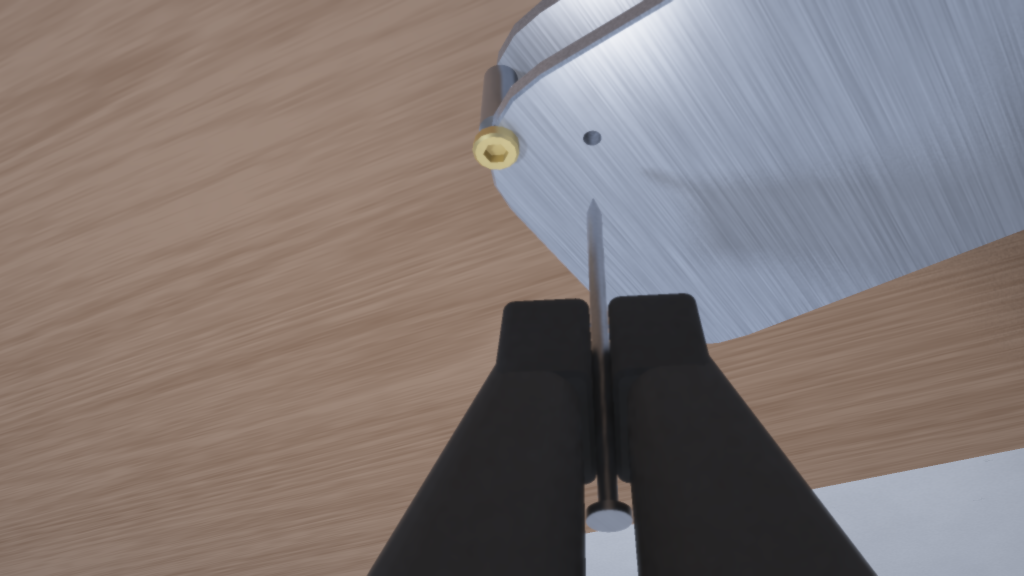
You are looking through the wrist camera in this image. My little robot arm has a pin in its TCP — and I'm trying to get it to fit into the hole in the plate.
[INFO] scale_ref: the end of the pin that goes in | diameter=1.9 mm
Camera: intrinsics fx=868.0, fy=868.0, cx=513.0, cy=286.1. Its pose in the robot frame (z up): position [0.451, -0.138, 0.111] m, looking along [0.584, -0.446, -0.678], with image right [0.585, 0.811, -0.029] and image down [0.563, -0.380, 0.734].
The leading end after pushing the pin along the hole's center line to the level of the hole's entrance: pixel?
(590, 151)
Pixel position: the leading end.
(593, 199)
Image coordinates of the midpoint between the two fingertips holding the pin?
(600, 349)
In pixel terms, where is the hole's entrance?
(592, 138)
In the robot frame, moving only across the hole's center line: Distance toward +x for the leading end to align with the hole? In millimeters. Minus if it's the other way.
-1.8
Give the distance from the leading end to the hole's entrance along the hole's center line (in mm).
9.6
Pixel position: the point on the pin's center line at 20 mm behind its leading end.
(599, 318)
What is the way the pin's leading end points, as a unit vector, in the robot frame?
[0.00, 0.00, -1.00]
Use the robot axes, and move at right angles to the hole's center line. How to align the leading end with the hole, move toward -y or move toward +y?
+y
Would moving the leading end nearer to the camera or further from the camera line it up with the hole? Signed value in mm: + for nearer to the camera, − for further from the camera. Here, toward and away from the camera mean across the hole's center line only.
2.2
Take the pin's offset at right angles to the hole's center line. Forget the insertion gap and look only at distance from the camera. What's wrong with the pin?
Too far from the camera.
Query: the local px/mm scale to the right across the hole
7.6
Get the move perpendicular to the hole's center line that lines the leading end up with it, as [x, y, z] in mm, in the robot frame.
[-1.8, 1.4, 0.0]
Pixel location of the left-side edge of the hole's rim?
(583, 138)
